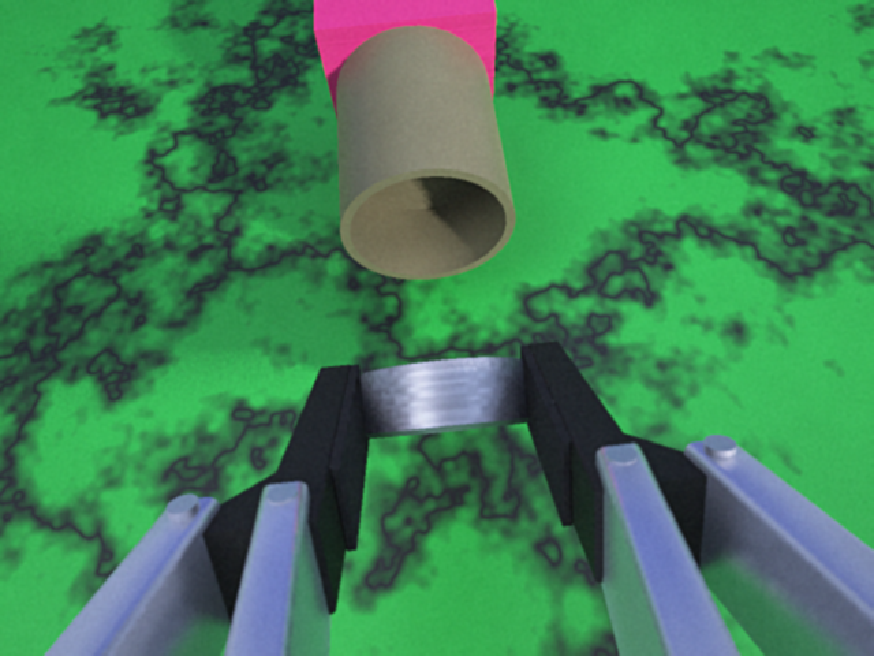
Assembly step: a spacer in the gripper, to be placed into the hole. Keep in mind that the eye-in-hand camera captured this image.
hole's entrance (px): (428, 231)
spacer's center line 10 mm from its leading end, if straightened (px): (446, 409)
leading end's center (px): (441, 369)
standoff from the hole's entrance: 39.5 mm
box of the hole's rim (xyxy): [350, 176, 506, 274]
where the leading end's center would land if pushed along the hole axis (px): (426, 233)
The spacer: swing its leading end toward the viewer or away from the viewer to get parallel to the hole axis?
away
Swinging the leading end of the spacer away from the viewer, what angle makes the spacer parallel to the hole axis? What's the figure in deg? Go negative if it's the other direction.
19
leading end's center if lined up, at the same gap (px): (444, 368)
